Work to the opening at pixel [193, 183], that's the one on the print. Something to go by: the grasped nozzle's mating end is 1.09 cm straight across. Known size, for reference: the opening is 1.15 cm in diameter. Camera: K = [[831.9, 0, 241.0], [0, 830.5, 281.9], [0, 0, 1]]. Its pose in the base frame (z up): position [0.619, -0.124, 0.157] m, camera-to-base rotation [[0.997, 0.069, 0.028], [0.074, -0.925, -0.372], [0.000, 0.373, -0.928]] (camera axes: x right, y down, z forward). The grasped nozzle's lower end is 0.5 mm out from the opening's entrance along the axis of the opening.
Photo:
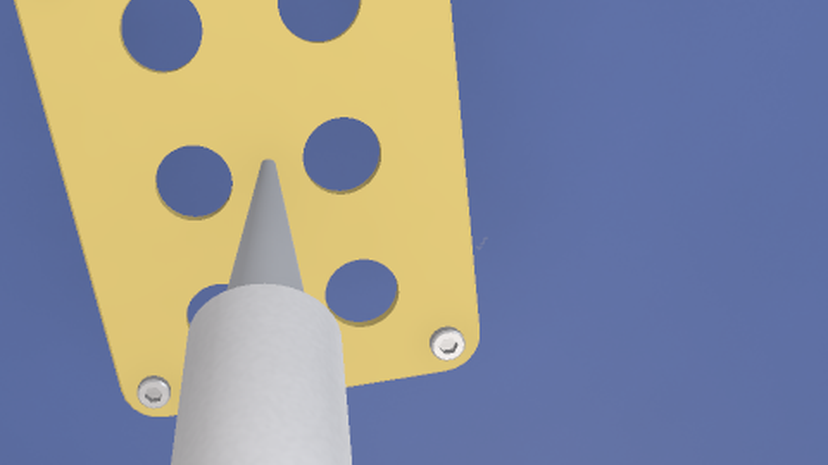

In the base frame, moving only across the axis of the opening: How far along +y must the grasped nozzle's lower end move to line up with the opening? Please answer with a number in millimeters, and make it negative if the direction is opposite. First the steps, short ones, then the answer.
Move right ≈ -11.0 mm, along [1.00, 0.07, 0.00]
Move toward the bottom of the picture ≈ 2.9 mm, along [0.07, -1.00, 0.00]
y: -11.0 × 0.07 + 2.9 × -1.0 = -3.7 mm
Answer: -3.7
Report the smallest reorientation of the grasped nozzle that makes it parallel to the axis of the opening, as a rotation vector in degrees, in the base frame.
[-17, 1, 0]
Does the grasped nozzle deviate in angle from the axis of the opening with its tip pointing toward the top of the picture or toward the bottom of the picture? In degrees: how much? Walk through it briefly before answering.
Tip at (268, 165)
50 mm back along its center line: (262, 425)
If it were straight, that would be at (284, 299)
The difference has a component of 136.5 px toward the bottom of the picture
At about 9.38 px/mm, that's 136.5 / 9.38 = 14.6 mm
Its tail end leans asin(14.6 / 50) = 17° that way, so its tip points toward the top of the picture
Answer: up, 17 deg
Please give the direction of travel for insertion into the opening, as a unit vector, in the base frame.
[0.00, 0.00, -1.00]
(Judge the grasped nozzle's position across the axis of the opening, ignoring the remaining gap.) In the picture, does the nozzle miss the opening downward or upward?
It misses upward in the picture.
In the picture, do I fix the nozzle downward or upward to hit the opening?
Fix it downward in the picture.
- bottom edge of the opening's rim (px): (194, 220)
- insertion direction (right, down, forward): [0.00, -0.37, 0.93]
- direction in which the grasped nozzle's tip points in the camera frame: [0.04, -0.63, 0.78]
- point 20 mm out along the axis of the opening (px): (185, 225)
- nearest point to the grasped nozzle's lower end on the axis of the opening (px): (193, 184)
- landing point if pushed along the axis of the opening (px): (268, 164)
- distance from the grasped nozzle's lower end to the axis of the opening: 11.3 mm
